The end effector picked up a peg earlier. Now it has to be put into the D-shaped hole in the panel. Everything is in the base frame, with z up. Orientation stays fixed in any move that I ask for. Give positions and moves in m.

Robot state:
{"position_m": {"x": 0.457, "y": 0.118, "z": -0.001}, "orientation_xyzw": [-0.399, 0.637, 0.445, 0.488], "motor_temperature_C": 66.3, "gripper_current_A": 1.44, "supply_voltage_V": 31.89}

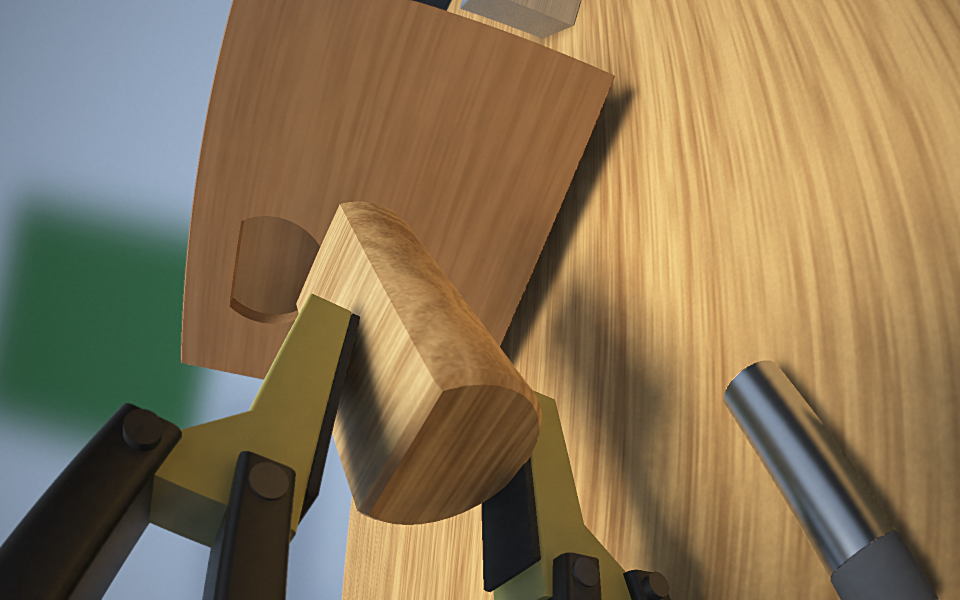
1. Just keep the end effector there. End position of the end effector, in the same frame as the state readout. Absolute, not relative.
{"x": 0.457, "y": 0.118, "z": -0.001}
